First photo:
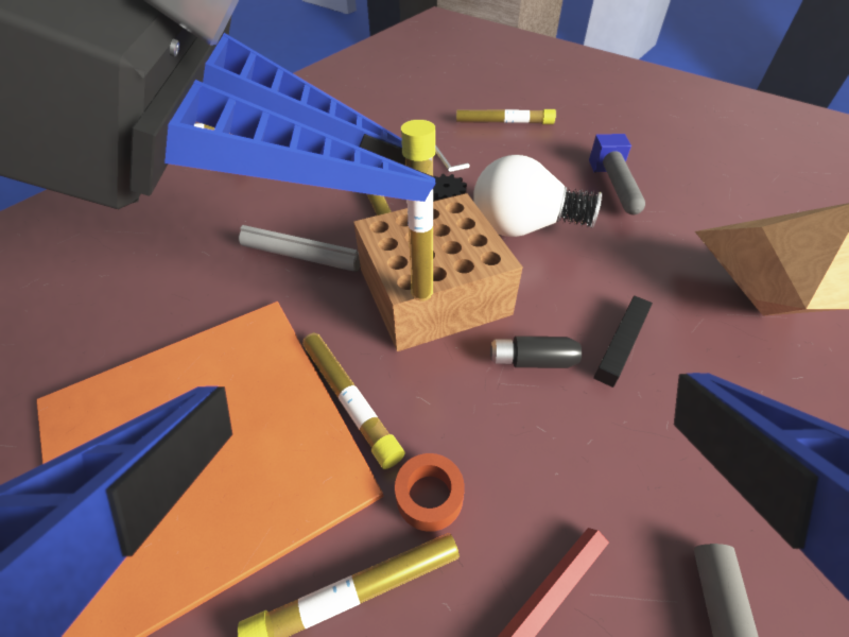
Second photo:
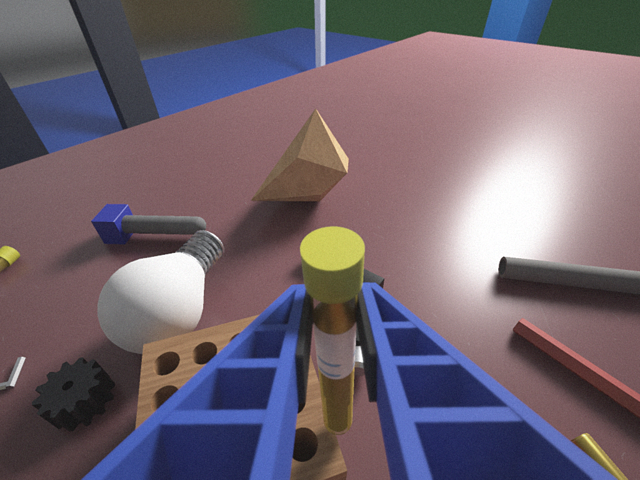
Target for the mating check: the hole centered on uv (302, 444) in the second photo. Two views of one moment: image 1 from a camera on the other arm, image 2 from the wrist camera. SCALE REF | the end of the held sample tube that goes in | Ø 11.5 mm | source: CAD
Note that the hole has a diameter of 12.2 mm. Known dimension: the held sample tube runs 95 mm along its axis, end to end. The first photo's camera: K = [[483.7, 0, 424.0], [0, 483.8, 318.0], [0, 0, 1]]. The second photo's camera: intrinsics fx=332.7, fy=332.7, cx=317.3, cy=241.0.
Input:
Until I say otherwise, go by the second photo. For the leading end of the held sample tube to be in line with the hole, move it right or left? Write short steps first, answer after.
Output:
Tip at (337, 420), hole at (302, 444)
Gap along the axis ≈ 4.4 mm
Pushed straight in, it lands at (337, 424)
Its miss has a component of 35.7 px right
Scale that way ≈ 2.48 px/mm
Offset = 35.7 / 2.48 = 14.4 mm
=> left
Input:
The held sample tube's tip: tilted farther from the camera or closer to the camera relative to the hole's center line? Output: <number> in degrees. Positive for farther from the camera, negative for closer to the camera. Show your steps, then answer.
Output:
Tip at (337, 420)
50 mm back along its center line: (335, 355)
If it were straight, that would be at (341, 355)
The difference has a component of 0.0 px closer to the camera
At about 3.05 px/mm, that's 0.0 / 3.05 = 0.0 mm
Its rear end leans asin(0.0 / 50) = 0° that way
=> 0
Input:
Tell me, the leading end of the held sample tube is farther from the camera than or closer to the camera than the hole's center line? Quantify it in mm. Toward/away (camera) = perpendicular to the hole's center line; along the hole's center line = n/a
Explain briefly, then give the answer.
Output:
The second photo: tip at (337, 420), hole at (302, 444)
The first photo: tip at (421, 294), hole at (407, 282)
Let g be the gap along the axis, d the offset away from the second photo's camera, and s the offset to the right in the second photo
s ≈ 14.4 mm
In the second photo it looks 5.4 mm out along the axis: 0.3 g + 0.94 d - 0.15 s = 5.4
In the first photo it looks -7.0 mm out along the axis: 0.7 g + 0.04 d - 0.71 s = -7.0
Solving: g = 4.2 mm, d = 6.7 mm
=> farther, 6.7 mm
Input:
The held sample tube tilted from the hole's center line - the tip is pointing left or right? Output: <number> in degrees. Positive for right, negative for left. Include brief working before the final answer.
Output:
Tip at (337, 420)
50 mm back along its center line: (335, 355)
If it were straight, that would be at (341, 355)
The difference has a component of 5.6 px left
At about 3.3 px/mm, that's 5.6 / 3.3 = 1.7 mm
Its rear end leans asin(1.7 / 50) = 2° that way, so its tip points right
=> 2
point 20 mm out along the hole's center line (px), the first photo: (406, 256)
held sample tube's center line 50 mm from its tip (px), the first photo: (420, 219)
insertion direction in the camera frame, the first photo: [0.01, 0.64, 0.77]
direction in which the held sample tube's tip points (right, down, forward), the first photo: [0.01, 0.67, 0.74]
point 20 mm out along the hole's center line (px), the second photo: (299, 424)
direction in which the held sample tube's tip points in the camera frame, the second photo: [0.05, 0.75, 0.66]
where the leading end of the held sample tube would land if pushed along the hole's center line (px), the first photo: (422, 299)
